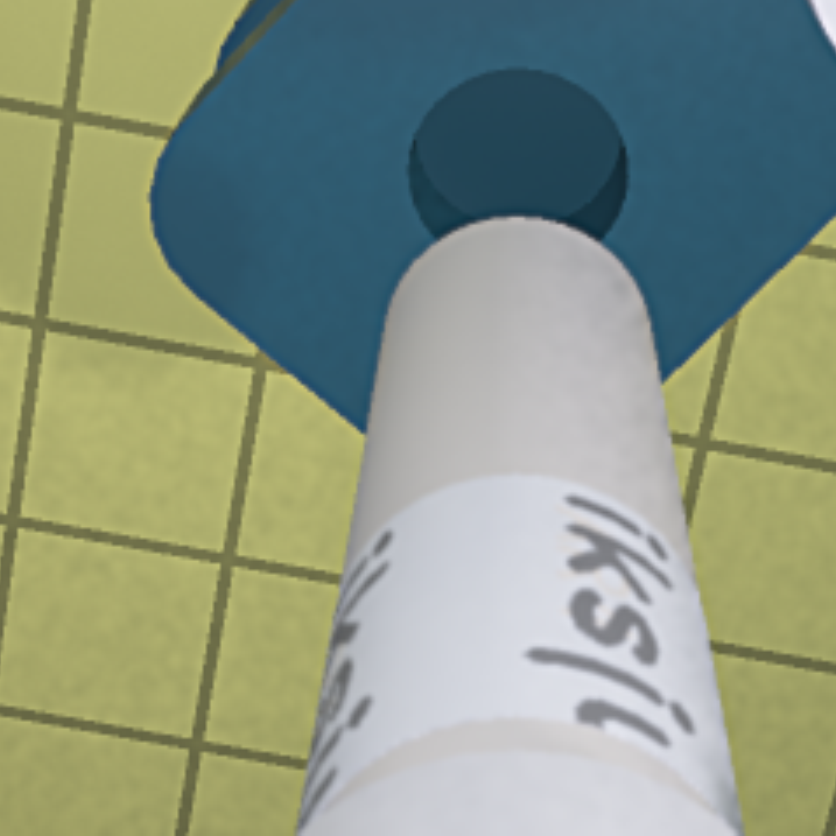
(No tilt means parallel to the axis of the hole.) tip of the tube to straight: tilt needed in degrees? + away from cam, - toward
-2°
